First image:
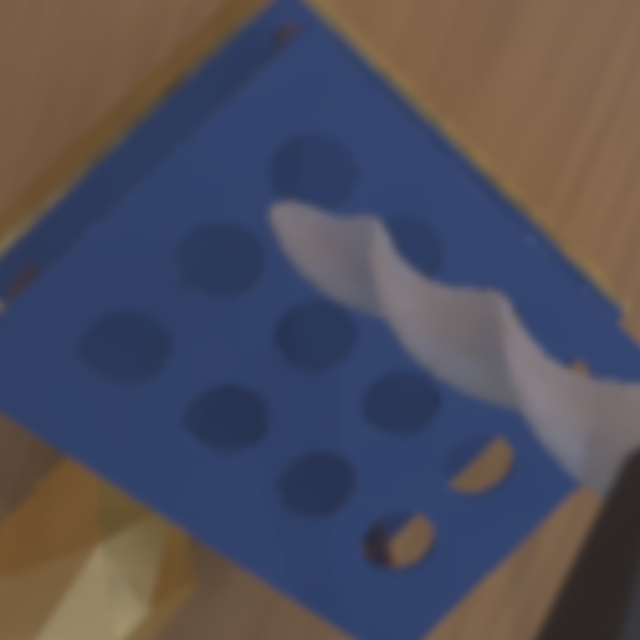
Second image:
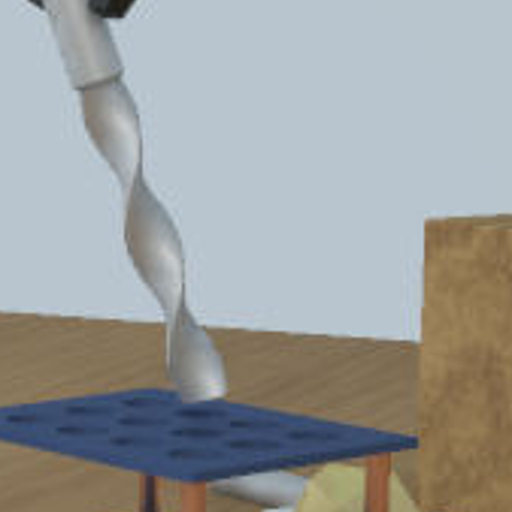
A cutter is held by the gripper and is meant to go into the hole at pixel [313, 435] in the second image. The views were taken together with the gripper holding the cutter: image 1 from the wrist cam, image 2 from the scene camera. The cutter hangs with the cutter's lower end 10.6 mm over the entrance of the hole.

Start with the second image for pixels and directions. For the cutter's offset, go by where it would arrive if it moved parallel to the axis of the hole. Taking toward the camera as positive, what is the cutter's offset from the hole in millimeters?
19.9 mm
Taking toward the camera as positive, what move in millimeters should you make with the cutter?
-19.9 mm
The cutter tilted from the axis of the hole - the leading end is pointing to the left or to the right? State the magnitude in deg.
Right, 19.3 deg
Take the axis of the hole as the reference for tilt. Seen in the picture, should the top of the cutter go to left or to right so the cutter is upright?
right
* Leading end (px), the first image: (306, 226)
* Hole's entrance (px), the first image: (126, 349)
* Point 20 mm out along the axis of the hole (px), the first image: (121, 420)
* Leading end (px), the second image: (204, 397)
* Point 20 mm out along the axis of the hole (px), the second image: (315, 338)
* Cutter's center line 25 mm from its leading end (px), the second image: (164, 278)
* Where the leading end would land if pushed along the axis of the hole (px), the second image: (203, 450)
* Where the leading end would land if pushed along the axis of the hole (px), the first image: (299, 199)
